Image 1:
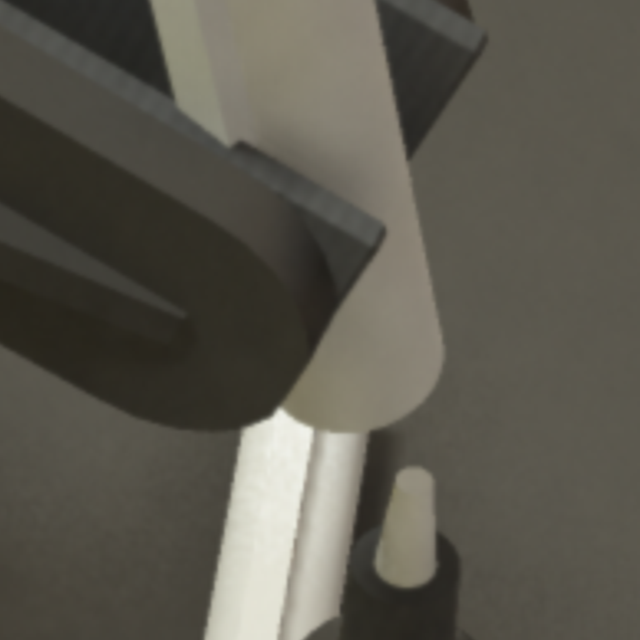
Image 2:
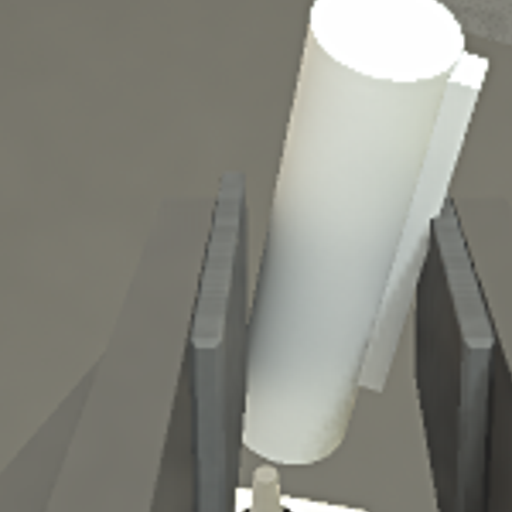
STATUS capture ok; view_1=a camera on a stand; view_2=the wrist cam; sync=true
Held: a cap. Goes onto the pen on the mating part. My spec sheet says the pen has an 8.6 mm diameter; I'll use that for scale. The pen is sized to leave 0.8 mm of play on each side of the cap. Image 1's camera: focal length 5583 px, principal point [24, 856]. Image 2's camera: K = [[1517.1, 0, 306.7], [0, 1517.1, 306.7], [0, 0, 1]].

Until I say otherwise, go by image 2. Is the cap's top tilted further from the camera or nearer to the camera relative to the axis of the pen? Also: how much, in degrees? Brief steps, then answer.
If it were straight, the cap would be seen about 46° from end-on
It's seen about 38° from end-on
Its top leans 46 - 38 = 8° nearer to the camera, so its lower end points further from the camera
Final answer: nearer, 8°
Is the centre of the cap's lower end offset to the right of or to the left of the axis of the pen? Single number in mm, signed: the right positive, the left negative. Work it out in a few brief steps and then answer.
Lower end at [288, 418], pen at [265, 474]
Gap along the axis ≈ 12.7 mm
Pushed straight on, it lands at [289, 502]
Its miss has a component of 23.4 px to the right
Scale that way ≈ 9.19 px/mm
Offset = 23.4 / 9.19 = 2.5 mm
Final answer: 2.5
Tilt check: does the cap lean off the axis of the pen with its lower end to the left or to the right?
left
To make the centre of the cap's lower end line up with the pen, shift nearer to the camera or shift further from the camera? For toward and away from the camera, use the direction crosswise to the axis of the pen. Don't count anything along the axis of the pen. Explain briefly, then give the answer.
Image 2: lower end at [288, 418], pen at [265, 474]
Image 1: lower end at [354, 363], pen at [414, 481]
Let g be the gap along the axis, d the offset away from image 2's camera, and s the offset to the right in image 2
s ≈ 2.5 mm
In image 2 it looks 5.7 mm out along the axis: 0.69 g + 0.72 d - 0.01 s = 5.7
In image 1 it looks -4.8 mm across the axis (right is positive): 0.97 d - 0.24 s = -4.8
Solving: g = 12.8 mm, d = -4.3 mm
Final answer: further
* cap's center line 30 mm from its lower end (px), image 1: [290, 75]
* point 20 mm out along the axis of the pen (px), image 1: [436, 279]
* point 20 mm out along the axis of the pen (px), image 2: [262, 337]
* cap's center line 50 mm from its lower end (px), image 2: [385, 34]
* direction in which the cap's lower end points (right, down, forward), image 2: [-0.16, 0.65, 0.74]
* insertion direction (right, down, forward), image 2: [0.00, 0.77, 0.64]
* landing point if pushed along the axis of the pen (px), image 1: [342, 489]
